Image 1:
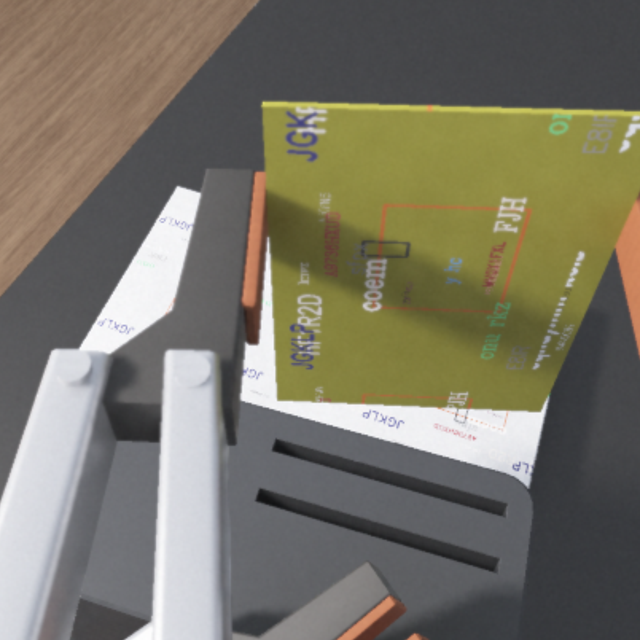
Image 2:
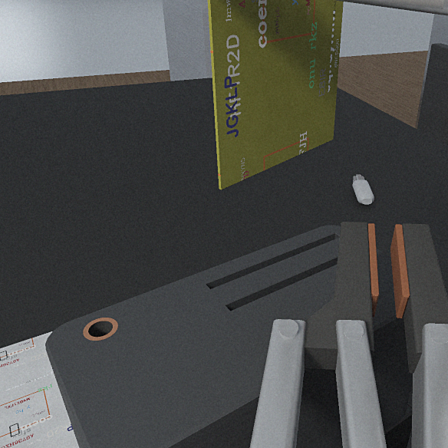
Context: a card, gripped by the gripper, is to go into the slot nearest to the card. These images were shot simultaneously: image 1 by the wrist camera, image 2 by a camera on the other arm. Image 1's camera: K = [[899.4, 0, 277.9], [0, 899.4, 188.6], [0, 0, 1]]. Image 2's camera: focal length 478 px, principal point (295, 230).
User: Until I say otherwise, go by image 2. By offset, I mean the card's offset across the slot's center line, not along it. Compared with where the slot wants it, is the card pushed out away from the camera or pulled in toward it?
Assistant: Pushed out
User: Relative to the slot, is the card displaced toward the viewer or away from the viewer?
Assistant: Away from the viewer
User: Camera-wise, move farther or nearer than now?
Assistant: Nearer
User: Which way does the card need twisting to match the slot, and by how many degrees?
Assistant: Clockwise, 14°
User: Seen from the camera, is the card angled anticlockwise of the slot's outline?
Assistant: Yes
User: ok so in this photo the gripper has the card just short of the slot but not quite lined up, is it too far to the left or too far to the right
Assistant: too far to the right
